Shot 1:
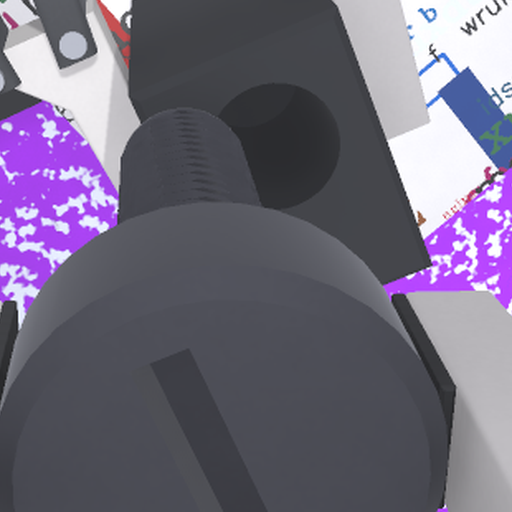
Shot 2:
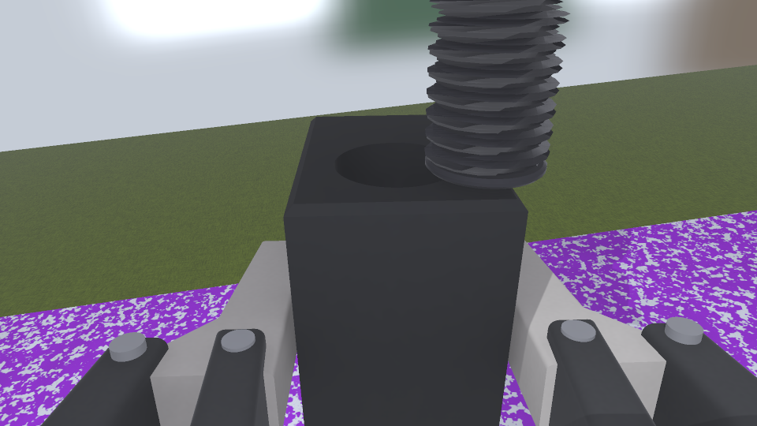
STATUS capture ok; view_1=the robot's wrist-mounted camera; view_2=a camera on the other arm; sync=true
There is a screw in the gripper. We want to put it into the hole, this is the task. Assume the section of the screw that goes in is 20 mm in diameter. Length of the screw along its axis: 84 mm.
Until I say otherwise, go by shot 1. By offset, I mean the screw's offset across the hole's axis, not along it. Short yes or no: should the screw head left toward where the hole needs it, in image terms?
No
